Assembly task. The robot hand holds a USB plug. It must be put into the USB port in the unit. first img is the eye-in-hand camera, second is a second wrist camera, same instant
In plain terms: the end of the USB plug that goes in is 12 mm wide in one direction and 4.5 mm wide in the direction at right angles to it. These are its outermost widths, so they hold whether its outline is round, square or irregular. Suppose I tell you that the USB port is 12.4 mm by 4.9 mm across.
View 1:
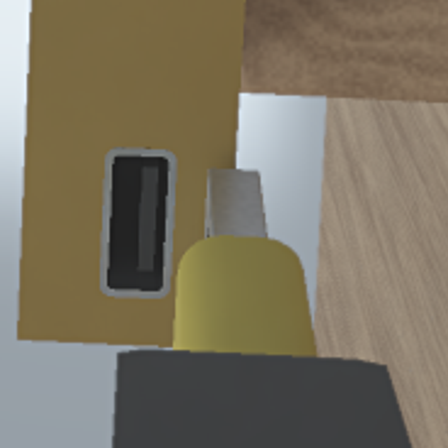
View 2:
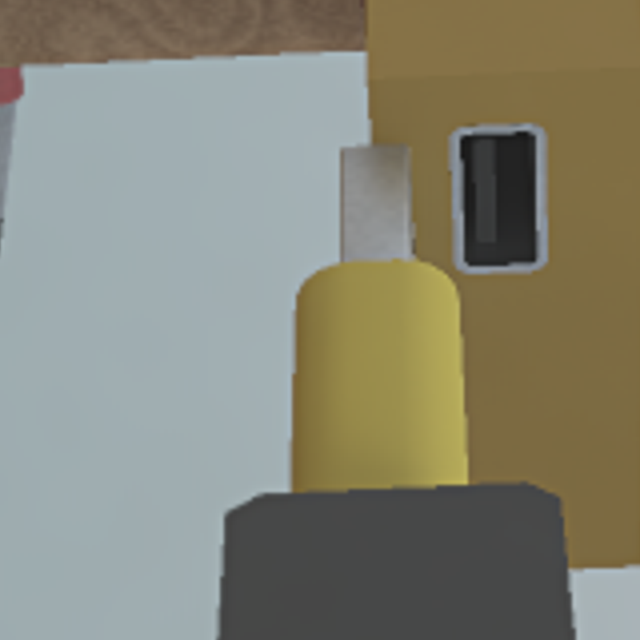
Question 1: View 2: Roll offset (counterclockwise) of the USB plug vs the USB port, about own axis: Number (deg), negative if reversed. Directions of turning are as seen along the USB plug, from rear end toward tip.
0
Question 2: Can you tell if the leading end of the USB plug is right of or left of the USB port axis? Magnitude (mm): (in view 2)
Left, 8.1 mm
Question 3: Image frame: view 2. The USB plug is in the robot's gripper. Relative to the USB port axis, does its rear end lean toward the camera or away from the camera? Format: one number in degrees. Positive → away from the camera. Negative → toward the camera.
-4
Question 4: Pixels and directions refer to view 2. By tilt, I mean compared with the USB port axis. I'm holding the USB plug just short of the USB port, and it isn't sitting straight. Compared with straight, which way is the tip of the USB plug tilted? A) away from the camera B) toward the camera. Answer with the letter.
A
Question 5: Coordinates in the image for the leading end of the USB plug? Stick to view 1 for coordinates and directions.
(229, 230)
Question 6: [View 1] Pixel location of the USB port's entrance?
(137, 223)
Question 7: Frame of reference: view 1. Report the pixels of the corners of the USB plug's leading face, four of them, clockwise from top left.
(208, 166), (259, 168), (251, 293), (200, 291)
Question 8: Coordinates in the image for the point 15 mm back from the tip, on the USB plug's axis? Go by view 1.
(239, 342)
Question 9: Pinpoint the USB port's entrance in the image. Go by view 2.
(499, 200)
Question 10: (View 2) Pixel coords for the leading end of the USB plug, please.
(378, 212)
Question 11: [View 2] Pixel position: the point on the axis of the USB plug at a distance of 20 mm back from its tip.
(381, 444)
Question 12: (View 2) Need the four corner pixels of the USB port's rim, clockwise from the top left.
(459, 134), (535, 130), (537, 263), (465, 266)
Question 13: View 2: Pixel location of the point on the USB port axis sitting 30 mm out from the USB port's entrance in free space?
(529, 591)
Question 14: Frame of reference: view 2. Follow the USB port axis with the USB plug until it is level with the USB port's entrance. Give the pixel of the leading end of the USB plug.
(378, 206)
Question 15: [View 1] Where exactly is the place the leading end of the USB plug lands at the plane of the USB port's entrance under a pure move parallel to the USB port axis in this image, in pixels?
(229, 227)
